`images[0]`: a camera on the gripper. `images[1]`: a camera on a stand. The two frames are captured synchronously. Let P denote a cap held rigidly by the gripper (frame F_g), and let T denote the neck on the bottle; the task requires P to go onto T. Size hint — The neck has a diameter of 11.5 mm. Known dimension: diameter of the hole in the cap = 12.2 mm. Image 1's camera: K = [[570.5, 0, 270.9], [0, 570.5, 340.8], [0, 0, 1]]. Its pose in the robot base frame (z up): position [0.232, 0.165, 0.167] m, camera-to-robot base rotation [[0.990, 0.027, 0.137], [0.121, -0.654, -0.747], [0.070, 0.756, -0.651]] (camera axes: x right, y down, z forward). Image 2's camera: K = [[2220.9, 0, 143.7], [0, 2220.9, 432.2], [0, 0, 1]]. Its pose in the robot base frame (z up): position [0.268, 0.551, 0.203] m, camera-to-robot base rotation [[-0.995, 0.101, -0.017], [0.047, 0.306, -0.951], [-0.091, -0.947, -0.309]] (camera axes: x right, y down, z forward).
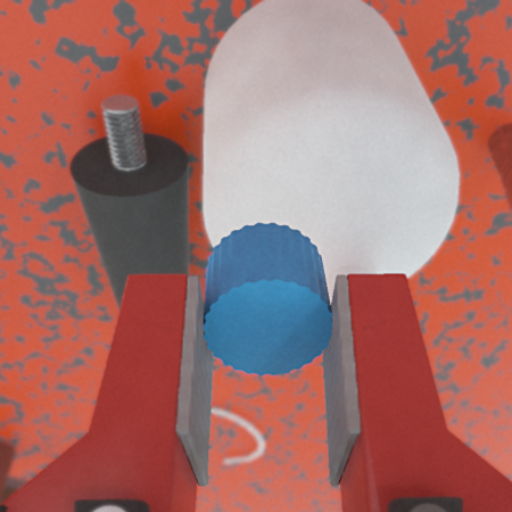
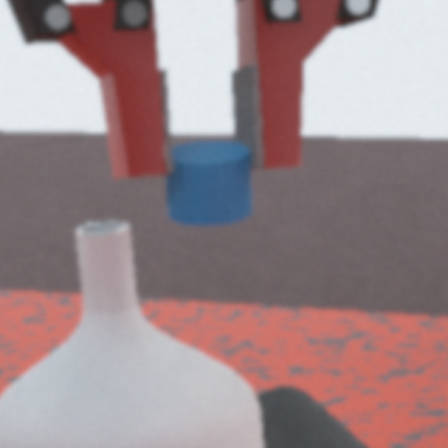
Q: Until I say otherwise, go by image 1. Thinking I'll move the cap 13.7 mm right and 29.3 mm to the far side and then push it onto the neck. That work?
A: No. Tilt the cap's rear end 6° to the far side, pivoting on its leading end. Then make that move, and push it straight on.
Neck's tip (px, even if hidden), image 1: [361, 348]
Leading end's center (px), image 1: [265, 272]
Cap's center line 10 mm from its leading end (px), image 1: [267, 317]
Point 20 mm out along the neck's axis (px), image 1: [382, 439]
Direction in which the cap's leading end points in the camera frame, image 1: [-0.05, -0.69, 0.72]
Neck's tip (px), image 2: [102, 227]
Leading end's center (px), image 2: [209, 212]
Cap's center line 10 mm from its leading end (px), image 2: [207, 165]
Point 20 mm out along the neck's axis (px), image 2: [93, 135]
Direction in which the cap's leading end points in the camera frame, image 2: [0.05, 0.92, 0.39]
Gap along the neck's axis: 6.2 mm
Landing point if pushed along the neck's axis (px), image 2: [212, 242]
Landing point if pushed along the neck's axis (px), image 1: [262, 245]
